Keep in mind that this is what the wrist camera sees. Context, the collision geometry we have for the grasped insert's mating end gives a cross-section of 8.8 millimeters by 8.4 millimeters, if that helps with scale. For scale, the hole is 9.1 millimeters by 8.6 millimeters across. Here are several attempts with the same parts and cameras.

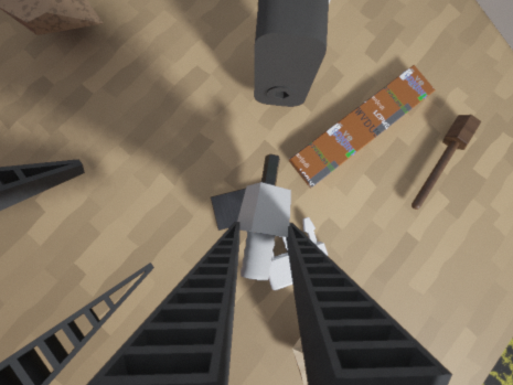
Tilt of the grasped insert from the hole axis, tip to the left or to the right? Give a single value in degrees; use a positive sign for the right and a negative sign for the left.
4
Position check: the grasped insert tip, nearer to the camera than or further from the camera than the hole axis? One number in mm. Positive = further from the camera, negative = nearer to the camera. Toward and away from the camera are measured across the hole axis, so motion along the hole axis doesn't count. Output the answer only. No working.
-0.4
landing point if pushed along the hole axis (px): (277, 94)
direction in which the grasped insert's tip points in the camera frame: [0.15, -0.97, 0.20]

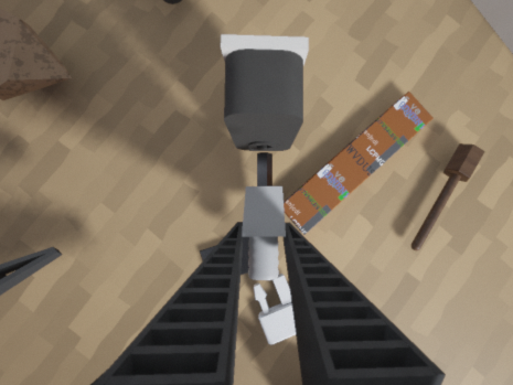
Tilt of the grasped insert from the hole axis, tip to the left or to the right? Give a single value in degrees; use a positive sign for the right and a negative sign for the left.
0
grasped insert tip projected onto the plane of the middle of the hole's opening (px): (264, 146)
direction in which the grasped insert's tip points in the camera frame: [0.00, -1.00, 0.06]

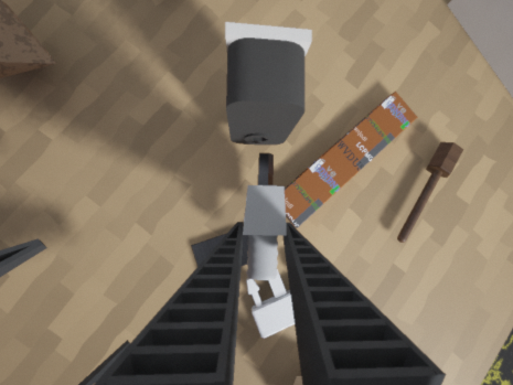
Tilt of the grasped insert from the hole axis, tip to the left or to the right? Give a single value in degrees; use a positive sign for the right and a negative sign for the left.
1
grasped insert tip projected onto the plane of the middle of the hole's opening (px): (265, 140)
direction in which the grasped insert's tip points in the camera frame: [0.03, -0.99, 0.11]

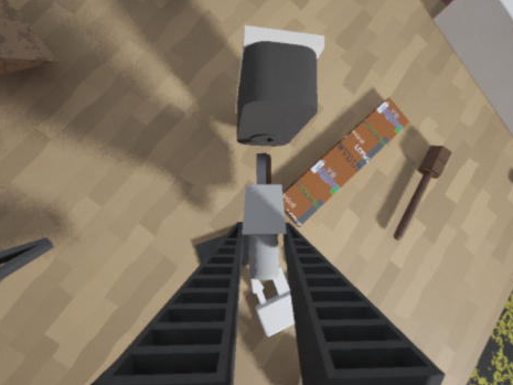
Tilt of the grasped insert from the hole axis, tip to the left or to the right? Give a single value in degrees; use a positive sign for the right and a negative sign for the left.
-1
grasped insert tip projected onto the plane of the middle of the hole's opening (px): (262, 140)
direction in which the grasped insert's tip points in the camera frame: [-0.01, -0.99, 0.16]

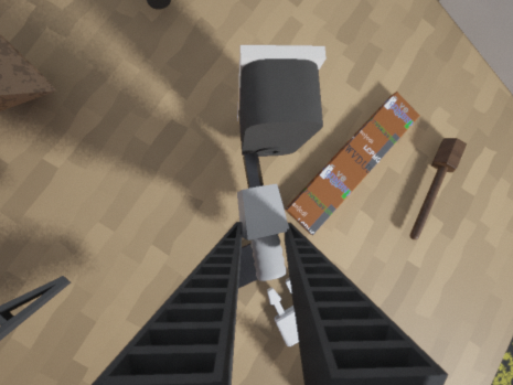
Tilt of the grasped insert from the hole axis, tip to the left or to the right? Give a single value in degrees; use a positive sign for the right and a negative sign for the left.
-6
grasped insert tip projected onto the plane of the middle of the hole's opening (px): (249, 153)
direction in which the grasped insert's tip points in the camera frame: [-0.18, -0.98, 0.05]

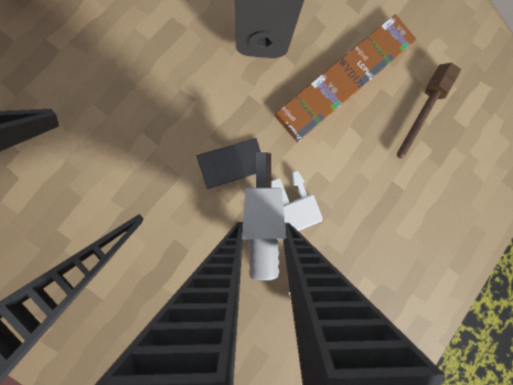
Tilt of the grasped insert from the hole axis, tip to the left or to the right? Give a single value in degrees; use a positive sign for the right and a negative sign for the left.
-1
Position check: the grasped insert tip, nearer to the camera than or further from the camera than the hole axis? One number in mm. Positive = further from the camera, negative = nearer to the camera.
-4.7
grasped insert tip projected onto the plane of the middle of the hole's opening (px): (264, 37)
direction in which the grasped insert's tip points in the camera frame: [-0.01, -1.00, -0.03]

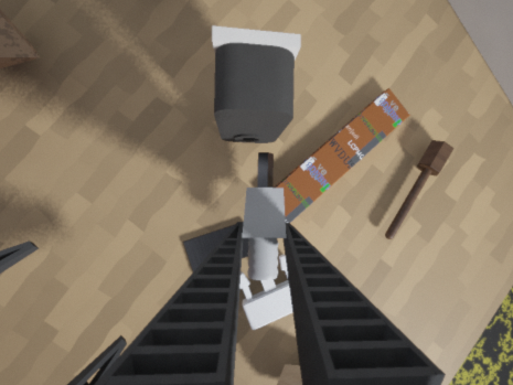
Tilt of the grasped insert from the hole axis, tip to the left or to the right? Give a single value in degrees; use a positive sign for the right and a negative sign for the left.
0
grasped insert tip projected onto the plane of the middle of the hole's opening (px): (265, 138)
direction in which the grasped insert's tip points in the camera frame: [0.02, -1.00, 0.01]

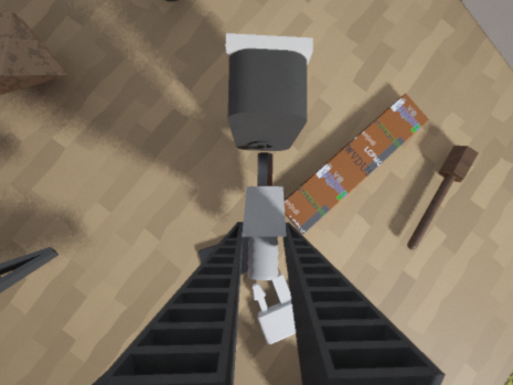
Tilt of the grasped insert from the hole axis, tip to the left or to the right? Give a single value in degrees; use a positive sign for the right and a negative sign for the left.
0
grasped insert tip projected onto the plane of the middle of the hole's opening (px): (264, 146)
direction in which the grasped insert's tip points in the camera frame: [0.01, -1.00, 0.07]
